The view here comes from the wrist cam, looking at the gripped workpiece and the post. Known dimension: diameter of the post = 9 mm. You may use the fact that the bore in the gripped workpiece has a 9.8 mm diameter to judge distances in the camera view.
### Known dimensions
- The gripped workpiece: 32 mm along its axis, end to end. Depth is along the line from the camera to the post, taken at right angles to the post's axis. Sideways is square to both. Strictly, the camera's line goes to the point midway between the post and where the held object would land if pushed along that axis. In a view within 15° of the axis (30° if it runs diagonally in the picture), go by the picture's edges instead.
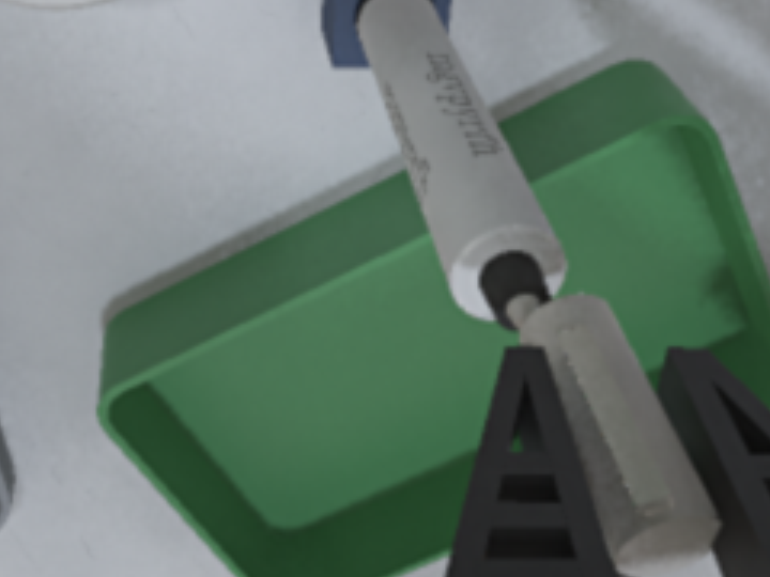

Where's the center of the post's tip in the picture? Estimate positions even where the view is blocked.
(533,331)
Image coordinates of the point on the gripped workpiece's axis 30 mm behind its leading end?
(662,532)
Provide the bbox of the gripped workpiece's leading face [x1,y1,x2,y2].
[518, 292, 609, 356]
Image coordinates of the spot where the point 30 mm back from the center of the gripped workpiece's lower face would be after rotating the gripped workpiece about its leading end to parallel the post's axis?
(650,502)
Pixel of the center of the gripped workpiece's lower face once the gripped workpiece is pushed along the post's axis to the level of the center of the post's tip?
(560,317)
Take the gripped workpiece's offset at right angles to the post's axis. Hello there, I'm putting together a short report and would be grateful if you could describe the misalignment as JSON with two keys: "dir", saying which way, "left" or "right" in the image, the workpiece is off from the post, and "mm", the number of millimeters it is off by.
{"dir": "right", "mm": 4}
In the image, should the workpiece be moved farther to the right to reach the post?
No
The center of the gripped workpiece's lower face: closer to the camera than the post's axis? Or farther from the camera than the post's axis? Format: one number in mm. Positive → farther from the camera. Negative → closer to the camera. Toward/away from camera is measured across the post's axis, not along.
0
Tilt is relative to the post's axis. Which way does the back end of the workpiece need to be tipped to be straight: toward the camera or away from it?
The back end needs to be tipped toward the camera.
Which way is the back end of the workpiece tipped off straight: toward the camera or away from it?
The back end is tipped away from the camera.
